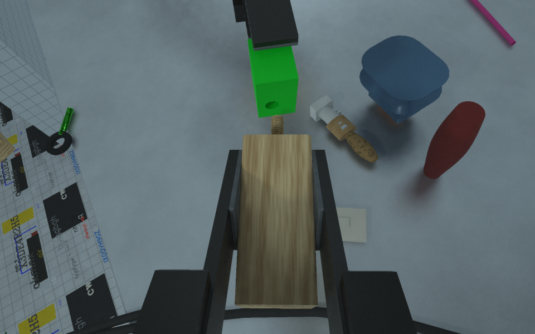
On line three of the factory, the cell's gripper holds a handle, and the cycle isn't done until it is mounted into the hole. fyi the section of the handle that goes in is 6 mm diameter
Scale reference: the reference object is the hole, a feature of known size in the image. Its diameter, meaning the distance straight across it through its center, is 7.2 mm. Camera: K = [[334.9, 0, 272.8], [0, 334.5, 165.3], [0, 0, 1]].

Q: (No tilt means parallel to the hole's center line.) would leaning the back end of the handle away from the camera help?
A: yes
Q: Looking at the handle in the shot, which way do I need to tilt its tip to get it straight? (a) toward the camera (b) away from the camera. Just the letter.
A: a
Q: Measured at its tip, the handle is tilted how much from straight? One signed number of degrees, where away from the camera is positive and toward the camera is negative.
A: +5°
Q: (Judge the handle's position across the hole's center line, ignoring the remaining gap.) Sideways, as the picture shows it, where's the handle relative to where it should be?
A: Too far right
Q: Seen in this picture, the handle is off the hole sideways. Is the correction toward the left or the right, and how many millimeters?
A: Toward the left, 1.4 mm
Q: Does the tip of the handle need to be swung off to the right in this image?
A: No.
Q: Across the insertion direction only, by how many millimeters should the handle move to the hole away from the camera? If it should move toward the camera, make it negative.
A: +7.7 mm
